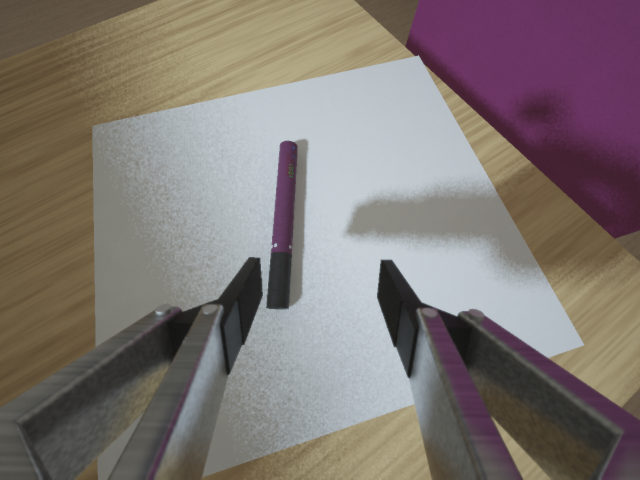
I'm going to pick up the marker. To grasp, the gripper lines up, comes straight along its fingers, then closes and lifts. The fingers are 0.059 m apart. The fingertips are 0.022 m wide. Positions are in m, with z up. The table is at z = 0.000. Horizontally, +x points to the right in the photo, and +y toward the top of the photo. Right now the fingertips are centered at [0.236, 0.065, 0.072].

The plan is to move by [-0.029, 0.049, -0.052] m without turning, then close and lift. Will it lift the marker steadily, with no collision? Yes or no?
No

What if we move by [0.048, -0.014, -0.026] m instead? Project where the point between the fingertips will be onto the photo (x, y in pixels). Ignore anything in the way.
[401, 309]

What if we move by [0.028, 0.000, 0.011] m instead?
[379, 273]

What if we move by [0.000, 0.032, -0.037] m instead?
[319, 241]

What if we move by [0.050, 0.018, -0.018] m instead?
[405, 253]

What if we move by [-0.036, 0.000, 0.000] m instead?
[248, 277]

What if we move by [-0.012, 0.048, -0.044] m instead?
[302, 223]

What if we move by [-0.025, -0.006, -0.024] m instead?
[277, 295]
